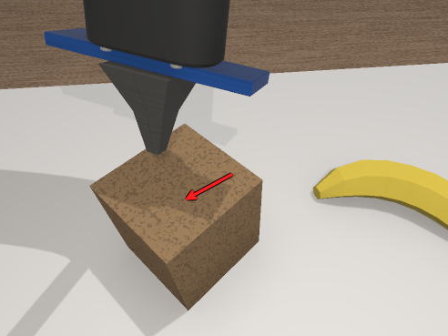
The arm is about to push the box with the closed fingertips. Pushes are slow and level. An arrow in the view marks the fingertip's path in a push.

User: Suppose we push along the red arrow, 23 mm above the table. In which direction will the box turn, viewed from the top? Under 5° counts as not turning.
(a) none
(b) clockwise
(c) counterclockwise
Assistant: c

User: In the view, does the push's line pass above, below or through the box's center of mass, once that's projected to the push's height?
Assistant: Above it

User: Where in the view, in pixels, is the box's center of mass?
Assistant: [186, 217]

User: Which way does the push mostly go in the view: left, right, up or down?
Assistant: left

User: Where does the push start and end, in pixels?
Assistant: From [231, 174] to [187, 198]
